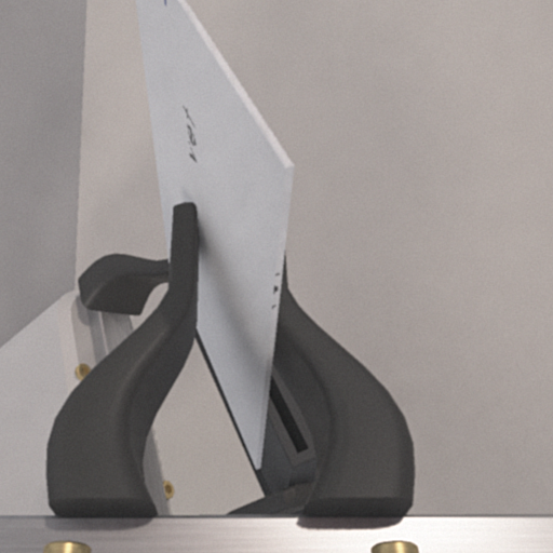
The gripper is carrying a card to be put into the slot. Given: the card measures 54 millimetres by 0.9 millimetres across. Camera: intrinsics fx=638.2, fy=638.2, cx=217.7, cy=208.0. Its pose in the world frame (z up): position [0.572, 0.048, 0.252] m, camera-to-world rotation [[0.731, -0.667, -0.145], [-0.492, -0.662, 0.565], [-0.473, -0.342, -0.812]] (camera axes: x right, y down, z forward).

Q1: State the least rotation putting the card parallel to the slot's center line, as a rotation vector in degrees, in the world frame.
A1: [0, 0, 0]
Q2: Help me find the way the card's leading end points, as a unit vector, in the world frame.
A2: [-0.53, 0.00, -0.85]
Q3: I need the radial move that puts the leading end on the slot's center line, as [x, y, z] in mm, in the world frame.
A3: [8.8, 0.5, -5.5]
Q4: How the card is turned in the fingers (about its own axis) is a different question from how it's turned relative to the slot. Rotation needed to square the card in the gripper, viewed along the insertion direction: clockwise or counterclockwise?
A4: Clockwise
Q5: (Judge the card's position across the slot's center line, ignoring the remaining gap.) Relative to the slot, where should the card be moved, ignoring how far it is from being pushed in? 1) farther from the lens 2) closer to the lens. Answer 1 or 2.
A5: 1
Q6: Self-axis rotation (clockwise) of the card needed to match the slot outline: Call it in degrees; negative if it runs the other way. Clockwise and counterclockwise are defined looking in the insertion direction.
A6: -1
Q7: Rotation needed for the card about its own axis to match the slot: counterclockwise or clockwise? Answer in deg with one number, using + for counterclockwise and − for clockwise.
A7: 1
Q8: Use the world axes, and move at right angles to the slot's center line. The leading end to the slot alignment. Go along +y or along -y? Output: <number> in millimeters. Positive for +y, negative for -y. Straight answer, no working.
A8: 0.5
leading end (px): (209, 353)
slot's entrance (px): (247, 339)
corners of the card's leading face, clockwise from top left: (170, 265), (173, 264), (257, 461), (253, 463)
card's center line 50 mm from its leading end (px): (201, 208)
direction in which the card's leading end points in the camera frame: [0.01, 0.64, 0.77]
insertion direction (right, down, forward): [0.01, 0.64, 0.77]
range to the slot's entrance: 15.2 cm
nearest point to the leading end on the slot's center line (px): (248, 330)
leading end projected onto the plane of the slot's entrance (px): (209, 361)
